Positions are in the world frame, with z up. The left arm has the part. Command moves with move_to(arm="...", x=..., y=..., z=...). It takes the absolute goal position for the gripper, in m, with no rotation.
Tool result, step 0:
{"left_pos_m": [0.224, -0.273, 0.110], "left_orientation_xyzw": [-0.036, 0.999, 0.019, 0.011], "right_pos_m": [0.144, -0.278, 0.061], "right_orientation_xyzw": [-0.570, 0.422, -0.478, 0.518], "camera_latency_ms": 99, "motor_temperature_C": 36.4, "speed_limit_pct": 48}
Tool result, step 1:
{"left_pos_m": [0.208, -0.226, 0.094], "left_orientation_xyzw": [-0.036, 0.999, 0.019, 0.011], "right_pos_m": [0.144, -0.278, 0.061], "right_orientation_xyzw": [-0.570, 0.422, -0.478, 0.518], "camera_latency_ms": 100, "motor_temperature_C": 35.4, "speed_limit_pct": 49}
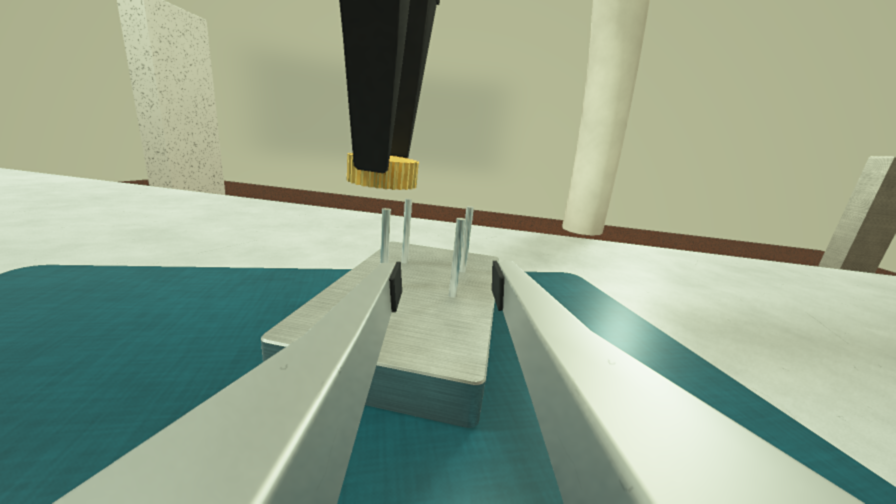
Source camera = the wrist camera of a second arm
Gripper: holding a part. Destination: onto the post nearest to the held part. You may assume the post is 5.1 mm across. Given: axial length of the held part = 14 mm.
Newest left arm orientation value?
[-0.036, 0.999, 0.019, 0.011]
